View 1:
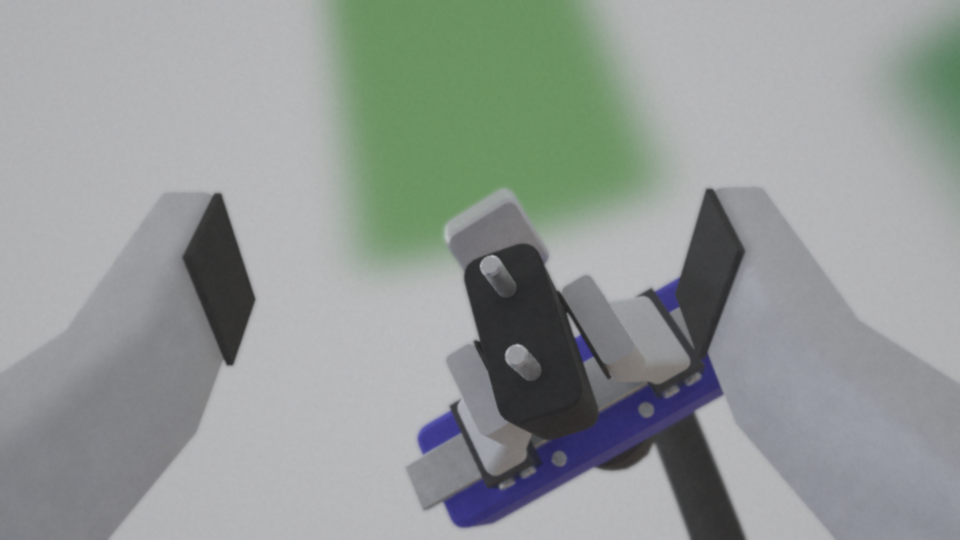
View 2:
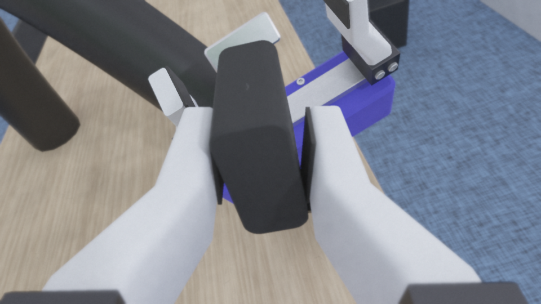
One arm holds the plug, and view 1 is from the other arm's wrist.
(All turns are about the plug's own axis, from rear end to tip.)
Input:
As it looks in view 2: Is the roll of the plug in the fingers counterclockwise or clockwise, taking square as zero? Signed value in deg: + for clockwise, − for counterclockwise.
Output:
-12.1

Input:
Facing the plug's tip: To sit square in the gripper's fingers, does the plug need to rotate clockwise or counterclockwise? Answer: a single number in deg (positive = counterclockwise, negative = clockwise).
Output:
12.1

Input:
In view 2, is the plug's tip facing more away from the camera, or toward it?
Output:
away
